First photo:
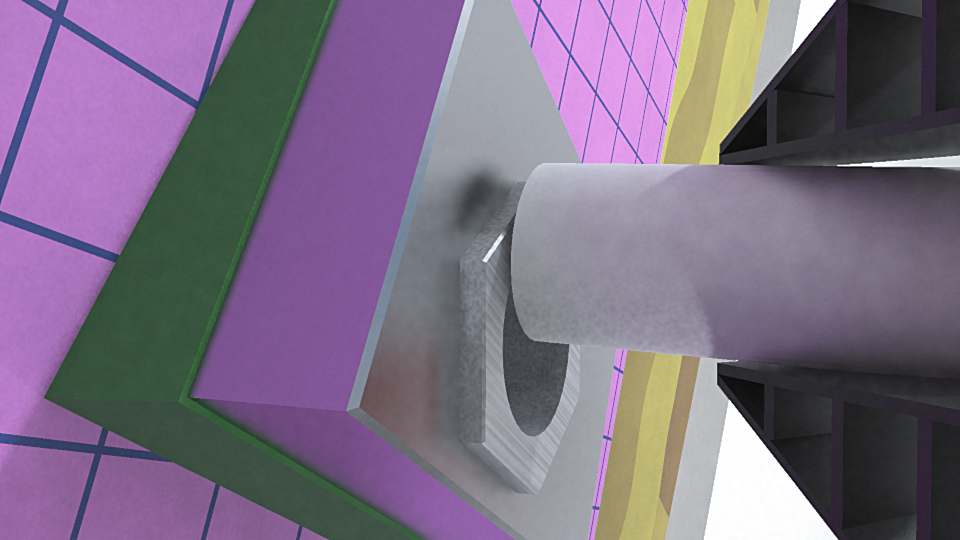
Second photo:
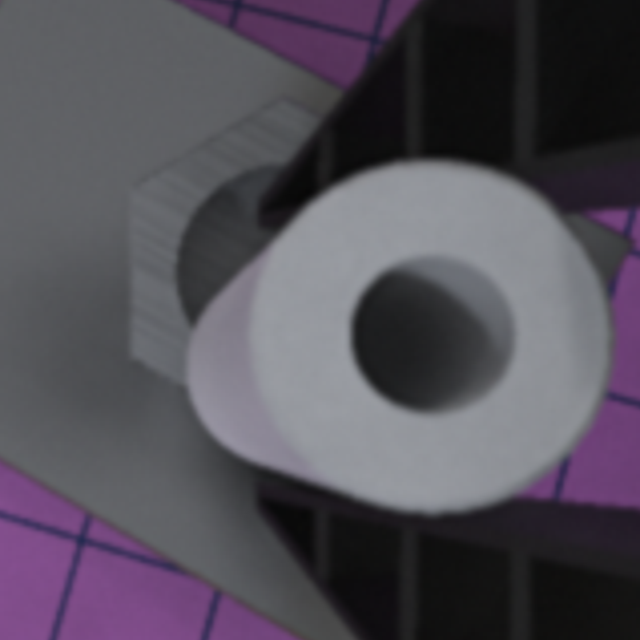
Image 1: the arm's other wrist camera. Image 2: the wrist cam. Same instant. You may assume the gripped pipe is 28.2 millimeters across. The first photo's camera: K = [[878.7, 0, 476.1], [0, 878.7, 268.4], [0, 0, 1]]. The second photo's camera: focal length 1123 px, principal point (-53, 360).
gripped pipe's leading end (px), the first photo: (544, 252)
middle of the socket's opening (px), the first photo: (539, 338)
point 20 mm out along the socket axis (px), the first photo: (664, 344)
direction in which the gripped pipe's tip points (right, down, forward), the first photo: [-0.91, -0.06, 0.41]
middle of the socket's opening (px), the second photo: (284, 271)
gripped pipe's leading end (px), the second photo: (287, 367)
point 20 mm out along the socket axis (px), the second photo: (310, 259)
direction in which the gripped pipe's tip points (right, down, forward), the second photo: [0.14, 0.04, 0.99]
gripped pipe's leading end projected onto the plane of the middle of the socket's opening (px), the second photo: (286, 367)
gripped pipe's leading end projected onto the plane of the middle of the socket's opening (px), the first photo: (539, 252)
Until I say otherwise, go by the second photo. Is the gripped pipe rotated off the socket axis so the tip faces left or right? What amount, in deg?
0 degrees
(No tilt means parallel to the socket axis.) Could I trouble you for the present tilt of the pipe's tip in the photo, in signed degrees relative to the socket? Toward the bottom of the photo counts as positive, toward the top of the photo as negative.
+3°
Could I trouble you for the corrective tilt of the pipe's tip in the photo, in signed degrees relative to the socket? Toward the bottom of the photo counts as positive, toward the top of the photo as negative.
-3°
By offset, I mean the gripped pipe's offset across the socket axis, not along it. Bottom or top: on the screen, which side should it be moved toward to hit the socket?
top
